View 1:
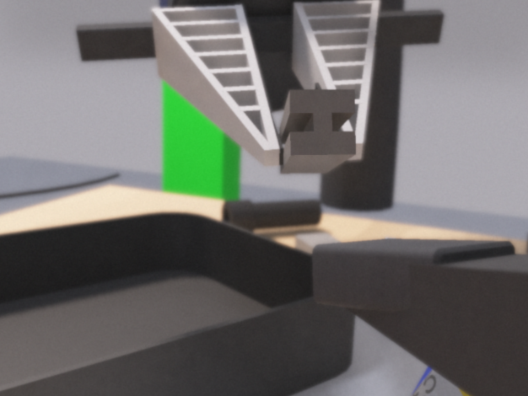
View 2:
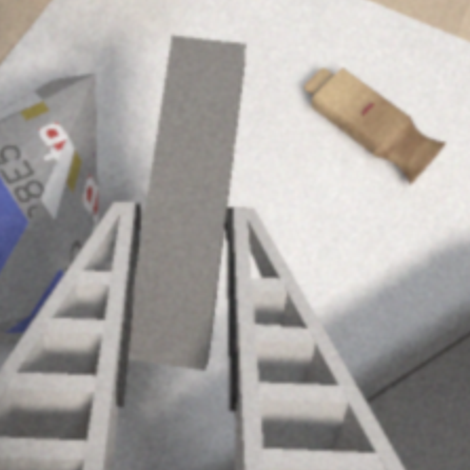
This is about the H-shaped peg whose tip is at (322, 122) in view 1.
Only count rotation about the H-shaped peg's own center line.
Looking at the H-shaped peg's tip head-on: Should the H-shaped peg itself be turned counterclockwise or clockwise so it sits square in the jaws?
Counterclockwise

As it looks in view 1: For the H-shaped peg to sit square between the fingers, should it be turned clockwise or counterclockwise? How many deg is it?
Counterclockwise, 4.1°
